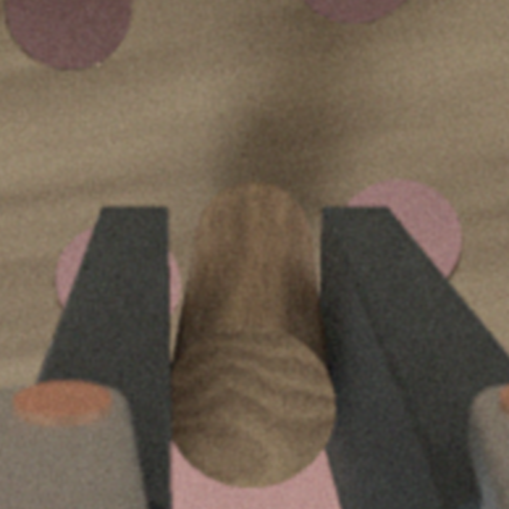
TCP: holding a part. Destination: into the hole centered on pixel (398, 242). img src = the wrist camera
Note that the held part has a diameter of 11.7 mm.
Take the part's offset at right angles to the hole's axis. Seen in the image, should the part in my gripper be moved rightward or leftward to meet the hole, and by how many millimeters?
Rightward, 15 mm
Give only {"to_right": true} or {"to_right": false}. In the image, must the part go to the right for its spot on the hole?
{"to_right": true}
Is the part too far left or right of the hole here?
left
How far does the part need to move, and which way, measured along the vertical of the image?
1 mm toward the bottom
